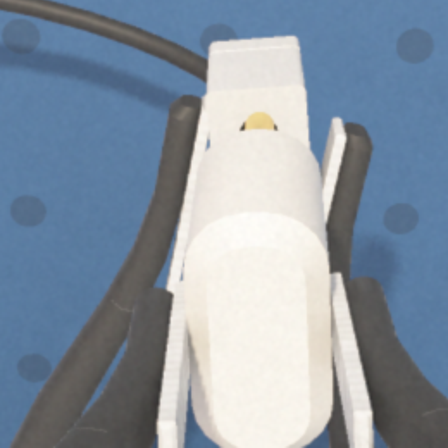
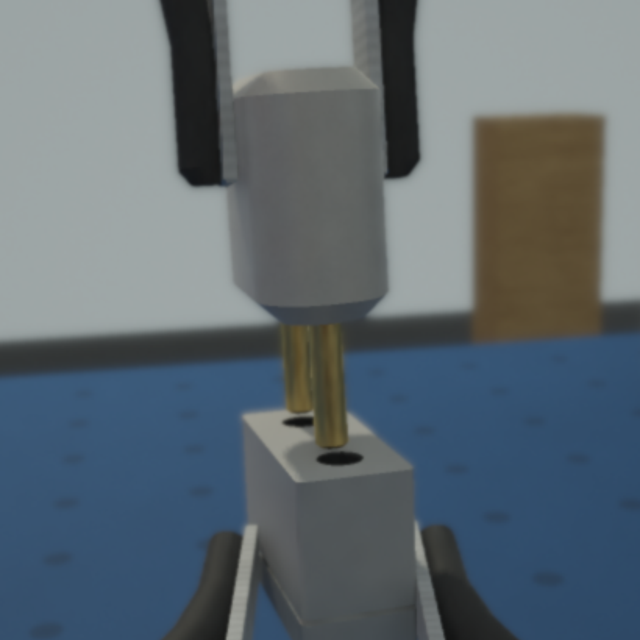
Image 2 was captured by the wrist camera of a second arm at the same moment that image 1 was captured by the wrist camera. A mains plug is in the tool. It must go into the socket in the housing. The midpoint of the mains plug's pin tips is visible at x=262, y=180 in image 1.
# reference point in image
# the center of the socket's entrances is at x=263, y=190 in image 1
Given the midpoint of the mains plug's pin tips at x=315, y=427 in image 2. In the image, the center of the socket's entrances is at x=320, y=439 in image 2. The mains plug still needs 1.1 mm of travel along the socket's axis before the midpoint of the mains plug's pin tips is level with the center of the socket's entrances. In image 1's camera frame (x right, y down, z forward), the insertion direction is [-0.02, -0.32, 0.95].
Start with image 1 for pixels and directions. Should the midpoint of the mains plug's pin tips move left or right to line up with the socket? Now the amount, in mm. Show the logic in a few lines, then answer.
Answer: Tip at x=262, y=180, socket at x=263, y=190
Gap along the axis ≈ 1.1 mm
Pushed straight in, it lands at x=262, y=177
Its miss has a component of 0.8 px left
Scale that way ≈ 6.41 px/mm
Offset = 0.8 / 6.41 = 0.1 mm
Final answer: 0.1 mm right
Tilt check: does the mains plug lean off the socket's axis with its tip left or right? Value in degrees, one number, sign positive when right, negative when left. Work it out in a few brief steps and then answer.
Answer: Tip at x=262, y=180
30 mm back along its center line: x=260, y=277
If it were straight, that would be at x=266, y=278
The difference has a component of 5.5 px left
At about 7.58 px/mm, that's 5.5 / 7.58 = 0.7 mm
Its tail end leans asin(0.7 / 30) = 1° that way, so its tip points right
Final answer: +1
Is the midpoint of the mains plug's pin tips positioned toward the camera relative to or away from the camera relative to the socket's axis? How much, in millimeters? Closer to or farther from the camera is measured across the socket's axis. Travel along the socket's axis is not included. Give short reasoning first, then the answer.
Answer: Image 1: tip at x=262, y=180, socket at x=263, y=190
Image 2: tip at x=315, y=427, socket at x=320, y=439
Let g be the gap along the axis, d the offset away from image 1's camera, and s the offset to the right in image 1
s ≈ -0.1 mm
In image 1 it looks -1.5 mm out along the axis: 0.44 g + 0.9 d = -1.5
In image 2 it looks 1.6 mm out along the axis: 0.96 g - 0.27 d + 0.06 s = 1.6
Solving: g = 1.1 mm, d = -2.2 mm
Final answer: 2.2 mm toward
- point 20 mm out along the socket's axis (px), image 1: x=265, y=252
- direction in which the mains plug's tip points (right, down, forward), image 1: [0.00, -0.31, 0.95]
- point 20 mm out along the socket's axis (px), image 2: x=314, y=293
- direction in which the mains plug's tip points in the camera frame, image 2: [0.06, 0.98, 0.18]
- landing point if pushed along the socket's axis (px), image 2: x=315, y=434
